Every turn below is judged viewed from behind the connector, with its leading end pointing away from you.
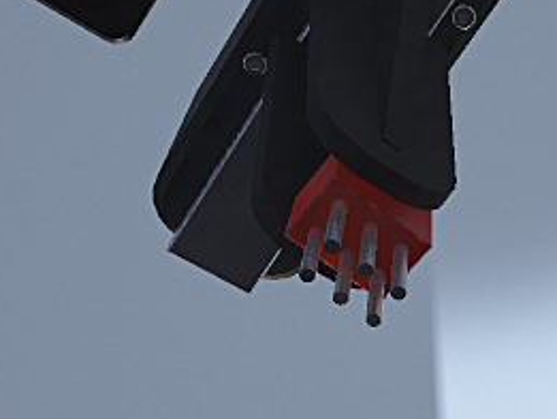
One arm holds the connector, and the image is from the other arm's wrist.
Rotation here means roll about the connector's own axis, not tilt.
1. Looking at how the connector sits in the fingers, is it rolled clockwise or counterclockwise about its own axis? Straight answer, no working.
Counterclockwise
